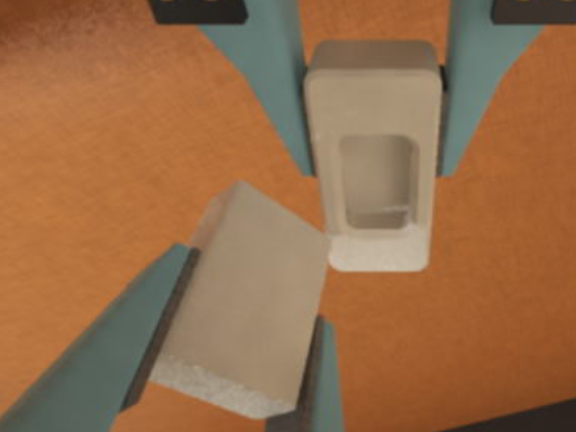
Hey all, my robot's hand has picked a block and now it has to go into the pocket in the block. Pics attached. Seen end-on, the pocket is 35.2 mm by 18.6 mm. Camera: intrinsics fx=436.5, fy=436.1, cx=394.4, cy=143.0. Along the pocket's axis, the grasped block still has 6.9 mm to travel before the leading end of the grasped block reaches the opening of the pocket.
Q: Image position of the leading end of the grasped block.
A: (273, 222)
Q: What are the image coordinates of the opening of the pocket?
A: (376, 191)
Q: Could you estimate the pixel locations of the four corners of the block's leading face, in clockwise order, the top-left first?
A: (207, 201), (240, 177), (336, 241), (301, 259)
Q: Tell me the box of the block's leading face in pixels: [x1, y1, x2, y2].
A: [207, 177, 336, 259]
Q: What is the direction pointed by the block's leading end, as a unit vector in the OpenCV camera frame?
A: [0.08, -0.66, 0.74]
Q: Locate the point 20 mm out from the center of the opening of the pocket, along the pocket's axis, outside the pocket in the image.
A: (373, 252)
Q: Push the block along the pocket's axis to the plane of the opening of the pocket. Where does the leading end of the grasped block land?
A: (279, 203)
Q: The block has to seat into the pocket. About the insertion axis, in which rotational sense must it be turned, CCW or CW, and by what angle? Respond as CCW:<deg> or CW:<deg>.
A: CW:42
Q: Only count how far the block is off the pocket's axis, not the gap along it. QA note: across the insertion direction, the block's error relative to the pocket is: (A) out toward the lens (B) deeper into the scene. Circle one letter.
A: B
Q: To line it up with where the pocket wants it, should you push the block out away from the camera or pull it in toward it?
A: Pull in
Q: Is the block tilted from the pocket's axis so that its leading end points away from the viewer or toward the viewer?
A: Toward
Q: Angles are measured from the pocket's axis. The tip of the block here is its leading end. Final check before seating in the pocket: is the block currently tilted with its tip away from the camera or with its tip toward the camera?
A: It is tilted with its tip 5° toward the camera.
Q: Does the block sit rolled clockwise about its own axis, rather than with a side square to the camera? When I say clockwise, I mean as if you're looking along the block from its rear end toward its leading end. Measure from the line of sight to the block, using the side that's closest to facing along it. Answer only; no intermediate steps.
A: Yes
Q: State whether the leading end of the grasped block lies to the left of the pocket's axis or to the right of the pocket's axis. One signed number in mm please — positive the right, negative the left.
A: -25.3
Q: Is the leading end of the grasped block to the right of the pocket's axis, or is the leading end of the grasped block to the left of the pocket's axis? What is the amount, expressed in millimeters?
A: Left, 25.3 mm
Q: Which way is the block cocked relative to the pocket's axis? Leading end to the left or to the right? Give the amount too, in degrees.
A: Right, 4 deg
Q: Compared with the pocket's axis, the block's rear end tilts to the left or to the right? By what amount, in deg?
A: Left, 4 deg
